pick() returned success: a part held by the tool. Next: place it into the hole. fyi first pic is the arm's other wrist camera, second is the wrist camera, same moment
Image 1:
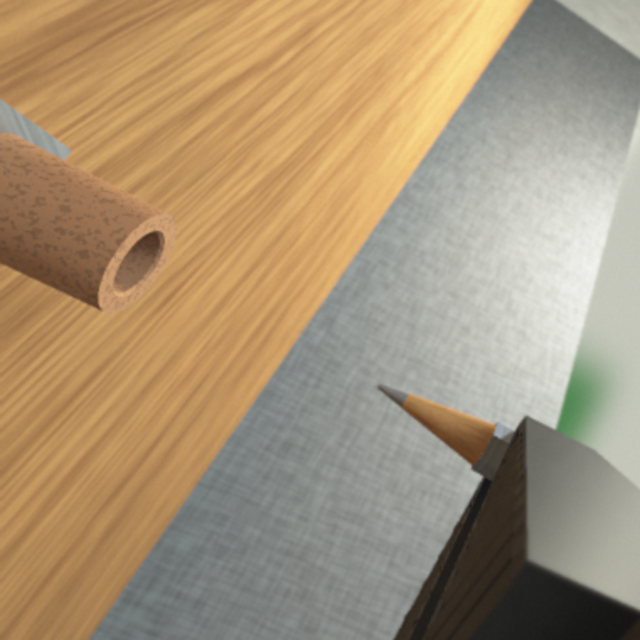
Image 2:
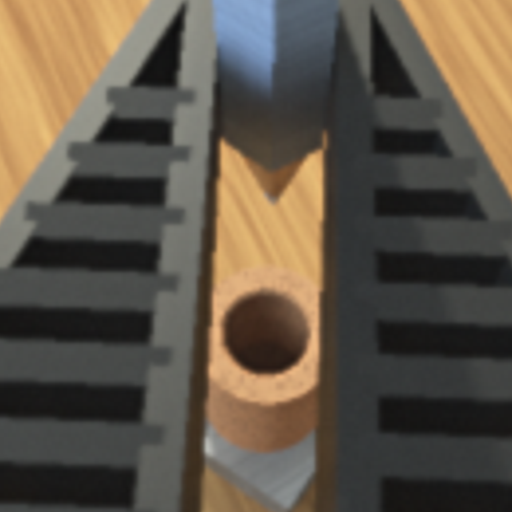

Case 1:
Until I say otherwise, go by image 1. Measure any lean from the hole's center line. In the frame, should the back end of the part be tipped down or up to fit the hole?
up
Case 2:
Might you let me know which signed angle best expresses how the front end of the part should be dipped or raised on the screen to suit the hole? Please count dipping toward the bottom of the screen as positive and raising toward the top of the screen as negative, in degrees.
+3.2°
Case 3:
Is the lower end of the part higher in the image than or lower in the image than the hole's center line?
lower
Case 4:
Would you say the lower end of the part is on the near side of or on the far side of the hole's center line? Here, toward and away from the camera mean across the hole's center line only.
near side
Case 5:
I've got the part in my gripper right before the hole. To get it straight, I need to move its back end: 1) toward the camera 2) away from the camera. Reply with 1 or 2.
2
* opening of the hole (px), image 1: (140, 263)
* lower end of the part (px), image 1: (378, 385)
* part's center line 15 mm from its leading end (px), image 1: (451, 426)
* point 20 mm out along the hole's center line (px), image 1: (257, 321)
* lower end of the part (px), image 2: (273, 199)
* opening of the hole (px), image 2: (267, 332)
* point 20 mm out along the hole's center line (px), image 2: (269, 274)
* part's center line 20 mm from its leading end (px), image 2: (274, 128)
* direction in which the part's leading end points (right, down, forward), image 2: [-0.01, 0.40, 0.92]
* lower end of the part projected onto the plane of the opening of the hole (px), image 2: (266, 340)
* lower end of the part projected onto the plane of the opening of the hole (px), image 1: (135, 265)
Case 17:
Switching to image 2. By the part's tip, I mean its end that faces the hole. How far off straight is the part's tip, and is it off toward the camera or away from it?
6.6°, away from the camera
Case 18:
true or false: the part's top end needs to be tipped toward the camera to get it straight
false
